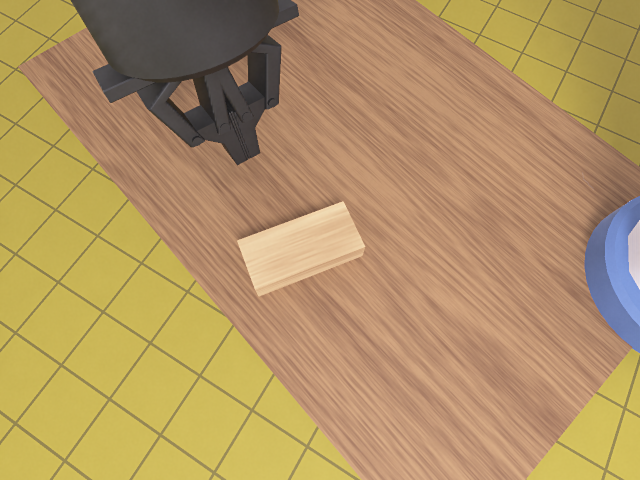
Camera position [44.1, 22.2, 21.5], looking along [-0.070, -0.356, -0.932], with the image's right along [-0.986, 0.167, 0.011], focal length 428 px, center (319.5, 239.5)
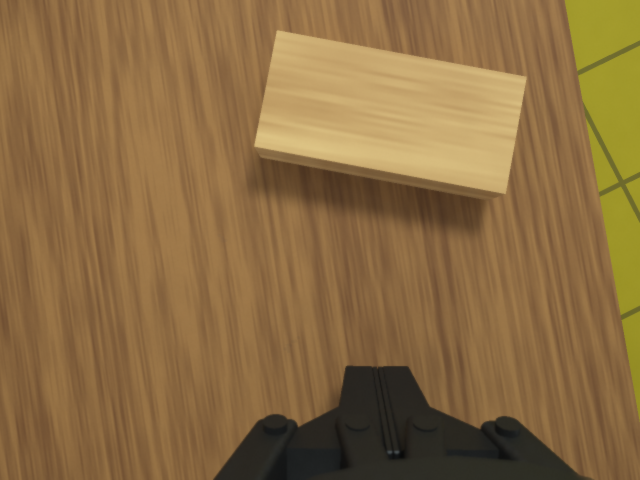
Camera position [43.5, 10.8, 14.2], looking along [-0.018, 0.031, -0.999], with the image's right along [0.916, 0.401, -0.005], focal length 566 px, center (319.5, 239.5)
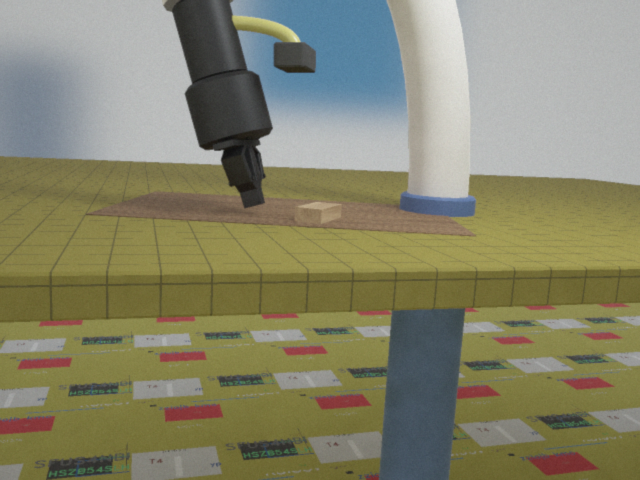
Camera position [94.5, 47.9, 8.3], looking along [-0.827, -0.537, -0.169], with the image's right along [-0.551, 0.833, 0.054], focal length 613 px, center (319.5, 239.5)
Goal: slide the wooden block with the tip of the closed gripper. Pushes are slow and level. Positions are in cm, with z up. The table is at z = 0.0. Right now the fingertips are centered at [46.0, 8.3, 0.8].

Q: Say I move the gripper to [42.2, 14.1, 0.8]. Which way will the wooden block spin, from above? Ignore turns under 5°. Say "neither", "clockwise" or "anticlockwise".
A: clockwise

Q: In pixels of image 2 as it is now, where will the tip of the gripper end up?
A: [327, 113]

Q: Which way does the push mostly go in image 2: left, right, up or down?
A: up

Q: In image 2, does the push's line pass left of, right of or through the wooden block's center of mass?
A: Left of it
